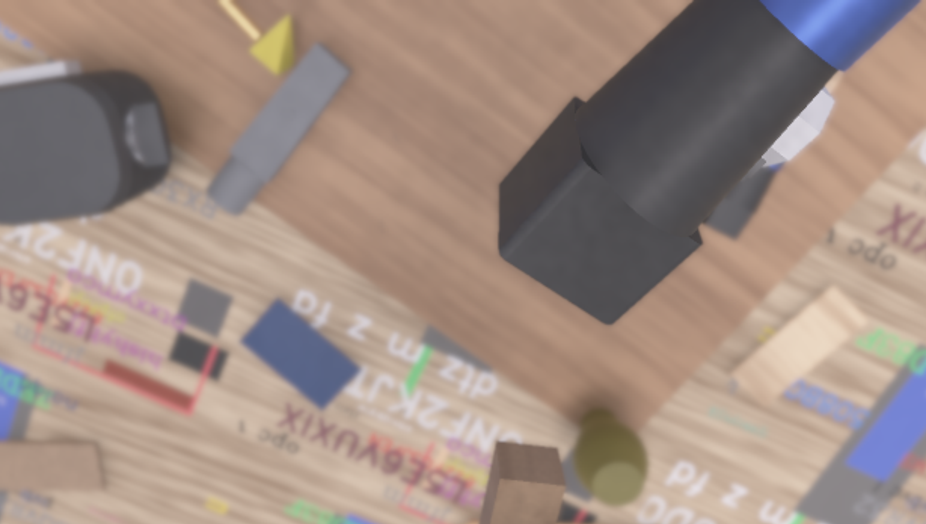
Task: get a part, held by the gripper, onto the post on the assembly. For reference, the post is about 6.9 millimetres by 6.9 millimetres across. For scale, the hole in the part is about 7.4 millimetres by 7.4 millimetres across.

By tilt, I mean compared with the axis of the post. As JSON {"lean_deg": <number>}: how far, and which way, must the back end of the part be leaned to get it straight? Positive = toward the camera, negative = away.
{"lean_deg": -5}
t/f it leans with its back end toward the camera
true
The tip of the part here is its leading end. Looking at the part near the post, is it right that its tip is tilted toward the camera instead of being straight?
No
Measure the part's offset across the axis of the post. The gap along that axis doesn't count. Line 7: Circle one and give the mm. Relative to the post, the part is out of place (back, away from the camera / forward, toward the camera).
Forward, toward the camera, 2 mm
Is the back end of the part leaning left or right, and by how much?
Right, 30°
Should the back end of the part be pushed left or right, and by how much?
Left, 30°
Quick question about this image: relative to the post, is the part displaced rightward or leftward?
It's displaced leftward.
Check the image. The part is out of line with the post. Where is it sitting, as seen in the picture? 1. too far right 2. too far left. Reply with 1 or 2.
2
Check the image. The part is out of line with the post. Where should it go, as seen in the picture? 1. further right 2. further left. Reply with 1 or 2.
1
